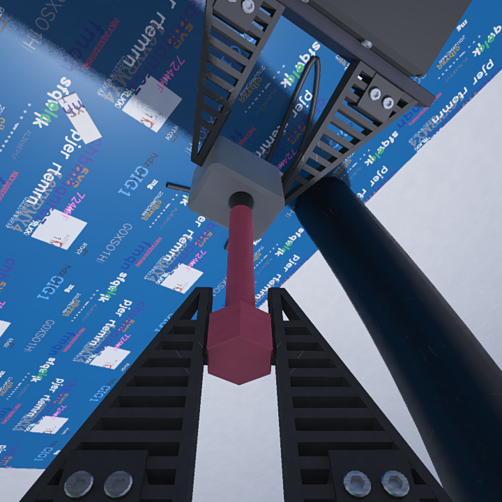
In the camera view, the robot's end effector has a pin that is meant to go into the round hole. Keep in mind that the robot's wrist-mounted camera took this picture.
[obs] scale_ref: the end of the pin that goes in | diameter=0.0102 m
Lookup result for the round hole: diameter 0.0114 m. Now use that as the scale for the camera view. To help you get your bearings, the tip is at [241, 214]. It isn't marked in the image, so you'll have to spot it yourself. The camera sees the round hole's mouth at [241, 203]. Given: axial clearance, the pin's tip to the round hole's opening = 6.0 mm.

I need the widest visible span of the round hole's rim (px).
25 px
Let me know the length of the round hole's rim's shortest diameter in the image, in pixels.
22 px
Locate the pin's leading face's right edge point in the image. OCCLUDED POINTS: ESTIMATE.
[252, 214]
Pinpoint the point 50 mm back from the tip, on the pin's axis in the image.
[240, 286]
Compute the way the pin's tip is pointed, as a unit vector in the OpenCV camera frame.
[-0.01, -0.57, 0.82]
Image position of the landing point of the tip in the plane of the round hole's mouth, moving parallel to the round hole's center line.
[241, 208]
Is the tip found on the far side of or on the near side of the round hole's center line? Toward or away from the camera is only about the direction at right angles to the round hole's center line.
far side
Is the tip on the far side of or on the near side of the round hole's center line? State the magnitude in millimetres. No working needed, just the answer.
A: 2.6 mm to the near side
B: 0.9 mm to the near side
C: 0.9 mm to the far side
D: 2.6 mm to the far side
D
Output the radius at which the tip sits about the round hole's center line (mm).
2.6 mm
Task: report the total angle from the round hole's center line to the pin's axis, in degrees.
0.0°
